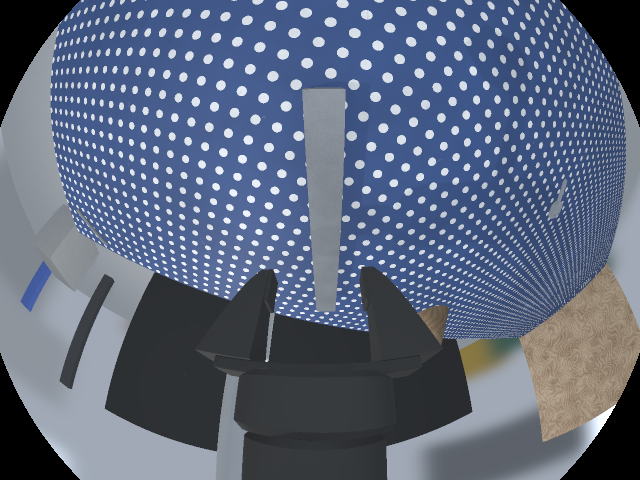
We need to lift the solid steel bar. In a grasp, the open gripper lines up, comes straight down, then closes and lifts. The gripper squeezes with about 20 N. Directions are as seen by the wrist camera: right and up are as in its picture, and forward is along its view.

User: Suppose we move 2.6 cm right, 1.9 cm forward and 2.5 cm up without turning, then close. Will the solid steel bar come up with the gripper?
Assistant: No

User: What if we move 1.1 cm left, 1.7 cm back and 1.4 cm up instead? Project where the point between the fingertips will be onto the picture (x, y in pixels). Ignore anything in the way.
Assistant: (296, 253)

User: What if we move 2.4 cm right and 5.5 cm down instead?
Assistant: (354, 355)

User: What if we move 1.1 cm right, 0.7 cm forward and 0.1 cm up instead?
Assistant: (335, 271)

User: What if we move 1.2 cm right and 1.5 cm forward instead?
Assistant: (336, 271)

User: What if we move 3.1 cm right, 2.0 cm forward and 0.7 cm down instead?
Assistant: (362, 279)
